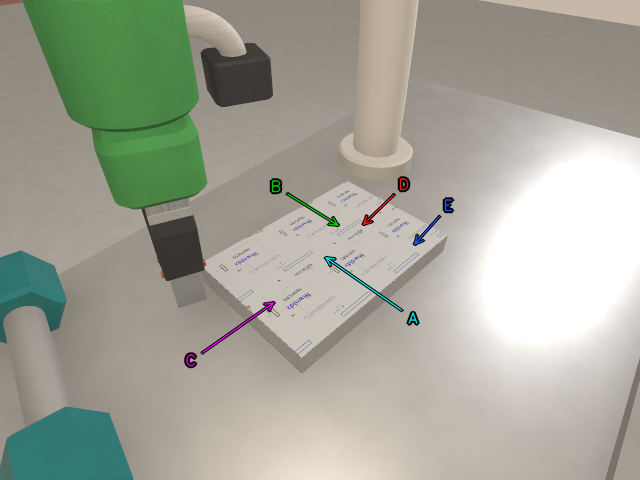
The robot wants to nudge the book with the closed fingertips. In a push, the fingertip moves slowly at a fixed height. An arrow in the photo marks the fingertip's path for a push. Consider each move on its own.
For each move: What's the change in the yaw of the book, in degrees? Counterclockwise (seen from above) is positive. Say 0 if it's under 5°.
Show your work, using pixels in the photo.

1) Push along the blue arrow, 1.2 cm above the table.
Center of mass: (329, 257)
Path: (439, 216) to (414, 243)
Looking along the push, its line passes 5.2 cm left of the center of mass.
Pushing on the left turns it clockwise.
Answer: -10

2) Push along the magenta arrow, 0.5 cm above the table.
Center of mass: (329, 257)
Path: (202, 352) to (273, 302)
Looking along the push, its line passes 0.2 cm right of the center of mass.
That leaves almost no lever to turn it.
Answer: 0
